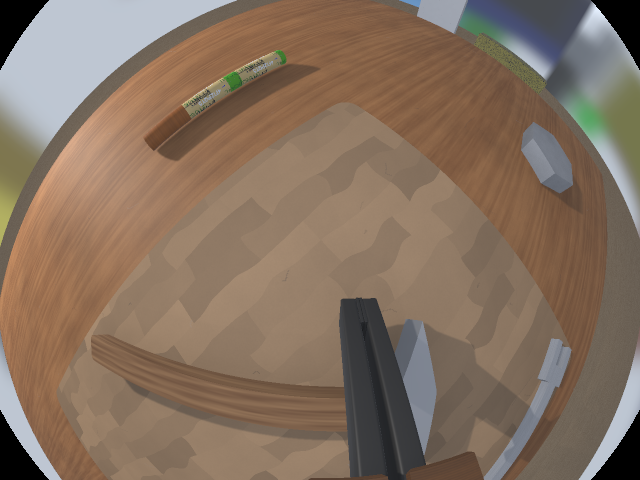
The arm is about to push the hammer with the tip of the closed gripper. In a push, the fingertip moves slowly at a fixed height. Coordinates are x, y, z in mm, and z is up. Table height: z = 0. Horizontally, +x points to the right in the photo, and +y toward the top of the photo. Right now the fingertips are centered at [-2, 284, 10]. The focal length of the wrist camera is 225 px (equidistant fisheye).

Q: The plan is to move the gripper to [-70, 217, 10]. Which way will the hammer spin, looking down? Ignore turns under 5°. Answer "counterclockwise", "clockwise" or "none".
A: counterclockwise

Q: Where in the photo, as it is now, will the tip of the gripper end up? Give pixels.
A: [218, 427]
